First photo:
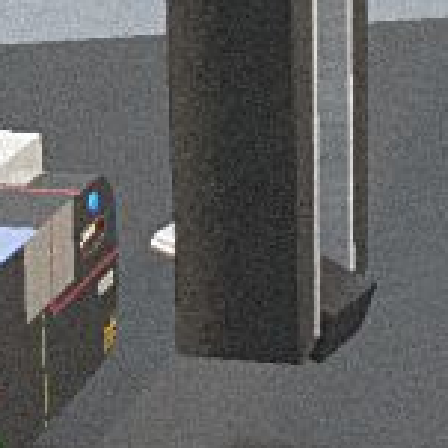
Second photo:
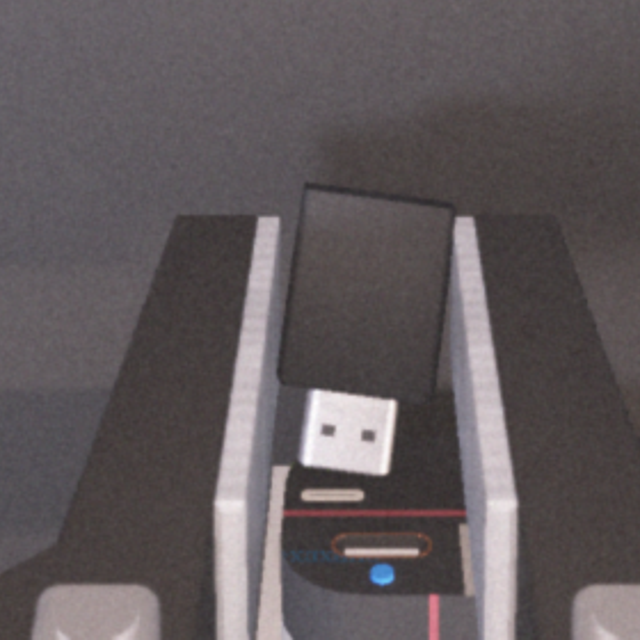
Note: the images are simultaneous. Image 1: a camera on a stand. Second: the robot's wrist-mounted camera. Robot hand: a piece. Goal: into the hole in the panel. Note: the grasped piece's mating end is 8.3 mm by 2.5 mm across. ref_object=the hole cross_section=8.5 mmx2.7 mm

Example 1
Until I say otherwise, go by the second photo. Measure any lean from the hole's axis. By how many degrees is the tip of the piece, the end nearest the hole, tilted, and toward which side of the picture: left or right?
8° to the left

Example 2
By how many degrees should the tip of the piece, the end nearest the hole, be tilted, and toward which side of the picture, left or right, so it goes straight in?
8° to the right

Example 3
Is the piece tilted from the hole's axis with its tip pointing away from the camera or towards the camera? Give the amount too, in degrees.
Towards, 19°

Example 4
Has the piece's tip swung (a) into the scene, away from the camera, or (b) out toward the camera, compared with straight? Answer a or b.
b

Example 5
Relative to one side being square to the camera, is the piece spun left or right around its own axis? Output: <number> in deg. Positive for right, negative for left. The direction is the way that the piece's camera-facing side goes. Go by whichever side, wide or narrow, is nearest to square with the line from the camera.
3

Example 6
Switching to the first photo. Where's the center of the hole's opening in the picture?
[92, 236]

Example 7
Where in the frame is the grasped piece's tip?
[163, 235]

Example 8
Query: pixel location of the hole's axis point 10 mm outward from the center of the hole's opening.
[175, 241]

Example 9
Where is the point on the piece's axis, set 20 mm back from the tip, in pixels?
[316, 306]

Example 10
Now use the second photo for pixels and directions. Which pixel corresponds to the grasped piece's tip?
[343, 467]

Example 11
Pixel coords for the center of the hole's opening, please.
[381, 544]

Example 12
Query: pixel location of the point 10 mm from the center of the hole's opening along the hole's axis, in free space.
[382, 445]

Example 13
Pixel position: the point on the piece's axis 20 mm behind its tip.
[373, 241]

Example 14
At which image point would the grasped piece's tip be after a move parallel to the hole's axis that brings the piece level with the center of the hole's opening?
[343, 541]

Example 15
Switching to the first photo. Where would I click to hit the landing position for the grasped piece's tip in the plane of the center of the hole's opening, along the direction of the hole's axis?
[101, 230]

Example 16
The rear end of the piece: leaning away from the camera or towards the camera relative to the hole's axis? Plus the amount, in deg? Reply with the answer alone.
Towards, 2°
